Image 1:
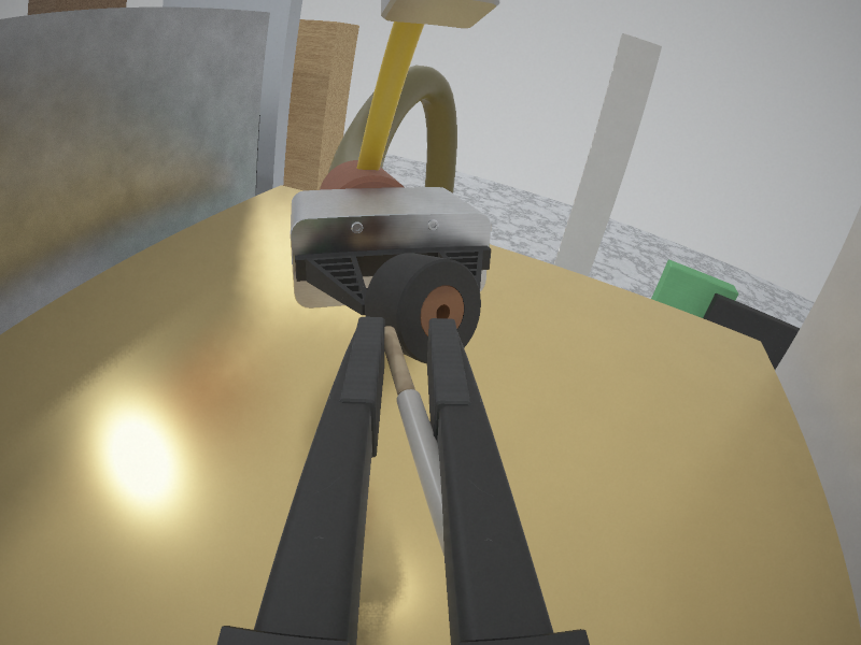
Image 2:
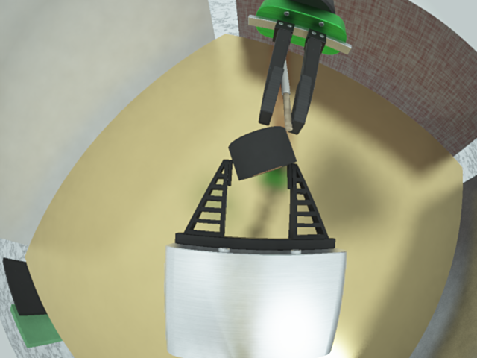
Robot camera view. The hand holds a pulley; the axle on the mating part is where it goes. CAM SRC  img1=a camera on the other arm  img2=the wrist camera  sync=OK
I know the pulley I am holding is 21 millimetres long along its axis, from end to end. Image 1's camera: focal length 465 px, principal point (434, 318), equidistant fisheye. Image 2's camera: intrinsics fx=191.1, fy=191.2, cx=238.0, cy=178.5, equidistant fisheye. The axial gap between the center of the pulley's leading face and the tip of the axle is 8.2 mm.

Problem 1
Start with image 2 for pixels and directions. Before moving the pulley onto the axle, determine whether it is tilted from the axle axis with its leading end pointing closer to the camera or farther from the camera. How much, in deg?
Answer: 20 deg closer

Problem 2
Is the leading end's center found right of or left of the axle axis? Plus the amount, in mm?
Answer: 19.7 mm left

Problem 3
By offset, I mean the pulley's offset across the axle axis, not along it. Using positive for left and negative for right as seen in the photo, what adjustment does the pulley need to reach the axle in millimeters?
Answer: -19.7 mm

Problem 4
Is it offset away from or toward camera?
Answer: Toward

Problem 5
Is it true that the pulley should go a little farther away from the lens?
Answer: Yes

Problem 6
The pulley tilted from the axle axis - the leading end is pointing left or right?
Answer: left

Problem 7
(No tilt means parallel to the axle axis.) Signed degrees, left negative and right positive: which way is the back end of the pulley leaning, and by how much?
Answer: +19°
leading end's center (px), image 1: (443, 313)
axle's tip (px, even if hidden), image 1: (387, 331)
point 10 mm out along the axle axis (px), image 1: (382, 314)
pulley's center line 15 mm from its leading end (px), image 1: (416, 304)
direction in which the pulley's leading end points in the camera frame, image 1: [0.61, 0.21, -0.76]
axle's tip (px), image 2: (288, 129)
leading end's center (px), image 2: (256, 137)
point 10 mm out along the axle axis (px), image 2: (289, 143)
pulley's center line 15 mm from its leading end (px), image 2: (264, 161)
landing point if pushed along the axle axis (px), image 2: (256, 126)
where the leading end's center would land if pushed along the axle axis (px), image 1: (450, 326)
